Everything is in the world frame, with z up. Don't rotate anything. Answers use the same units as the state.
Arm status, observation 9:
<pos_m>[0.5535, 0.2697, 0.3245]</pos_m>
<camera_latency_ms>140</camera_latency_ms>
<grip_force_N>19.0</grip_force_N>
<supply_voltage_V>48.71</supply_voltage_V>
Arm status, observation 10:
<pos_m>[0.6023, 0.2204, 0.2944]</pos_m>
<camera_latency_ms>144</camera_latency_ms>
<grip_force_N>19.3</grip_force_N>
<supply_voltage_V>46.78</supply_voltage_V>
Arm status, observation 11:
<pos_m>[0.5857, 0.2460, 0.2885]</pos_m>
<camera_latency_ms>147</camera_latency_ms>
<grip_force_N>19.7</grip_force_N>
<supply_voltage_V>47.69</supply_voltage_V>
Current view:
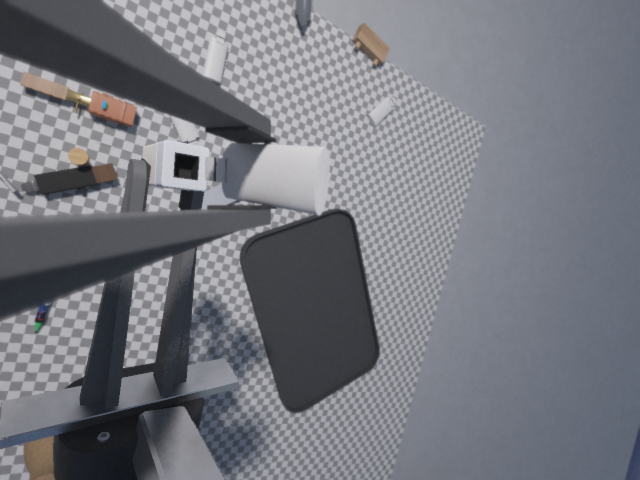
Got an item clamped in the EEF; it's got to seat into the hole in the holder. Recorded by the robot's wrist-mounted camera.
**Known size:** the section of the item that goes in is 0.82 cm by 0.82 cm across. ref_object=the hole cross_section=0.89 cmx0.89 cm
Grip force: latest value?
19.7 N

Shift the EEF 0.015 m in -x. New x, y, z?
[0.5707, 0.2460, 0.2885]
